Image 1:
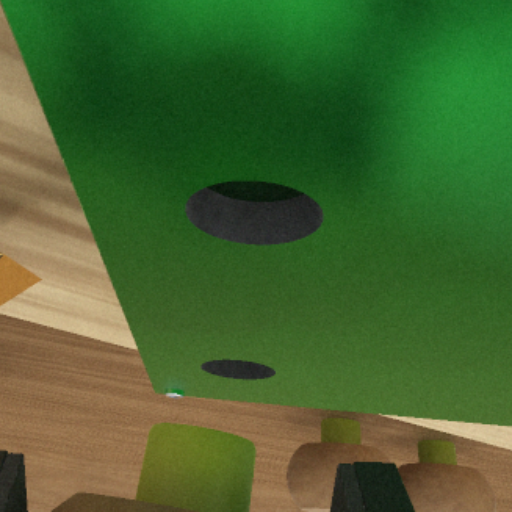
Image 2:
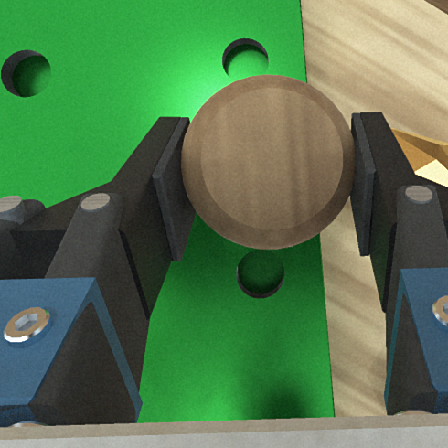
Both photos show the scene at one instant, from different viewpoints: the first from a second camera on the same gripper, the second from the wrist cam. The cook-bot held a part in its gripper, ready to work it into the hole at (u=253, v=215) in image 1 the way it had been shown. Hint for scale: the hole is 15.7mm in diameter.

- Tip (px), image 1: x=203, y=435
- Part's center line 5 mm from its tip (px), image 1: x=197, y=474
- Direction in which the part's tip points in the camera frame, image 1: [0.16, -0.82, 0.55]
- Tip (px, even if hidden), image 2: x=266, y=165
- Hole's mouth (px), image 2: x=260, y=273
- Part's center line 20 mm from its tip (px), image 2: x=270, y=161
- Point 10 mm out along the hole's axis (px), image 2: x=259, y=280
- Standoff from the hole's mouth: 18 mm
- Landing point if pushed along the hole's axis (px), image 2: x=267, y=167
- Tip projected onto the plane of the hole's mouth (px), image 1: x=214, y=310
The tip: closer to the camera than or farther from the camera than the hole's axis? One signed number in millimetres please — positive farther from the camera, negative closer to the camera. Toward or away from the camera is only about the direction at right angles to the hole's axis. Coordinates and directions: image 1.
+34
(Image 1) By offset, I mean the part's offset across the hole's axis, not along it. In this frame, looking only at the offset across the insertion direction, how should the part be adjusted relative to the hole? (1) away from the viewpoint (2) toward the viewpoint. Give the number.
2
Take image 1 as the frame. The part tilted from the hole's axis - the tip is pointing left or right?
Right
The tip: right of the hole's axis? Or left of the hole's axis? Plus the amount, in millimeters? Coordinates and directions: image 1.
4 mm left
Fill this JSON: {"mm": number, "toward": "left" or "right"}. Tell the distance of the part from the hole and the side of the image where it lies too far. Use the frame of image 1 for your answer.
{"mm": 4, "toward": "left"}
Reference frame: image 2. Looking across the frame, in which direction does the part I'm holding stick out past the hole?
To the right.
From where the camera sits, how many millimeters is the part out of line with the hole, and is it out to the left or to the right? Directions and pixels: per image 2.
2 mm, to the right
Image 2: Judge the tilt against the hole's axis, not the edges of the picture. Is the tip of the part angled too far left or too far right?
Too far left
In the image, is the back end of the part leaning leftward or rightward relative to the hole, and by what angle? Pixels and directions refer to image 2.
Rightward, 4.2°
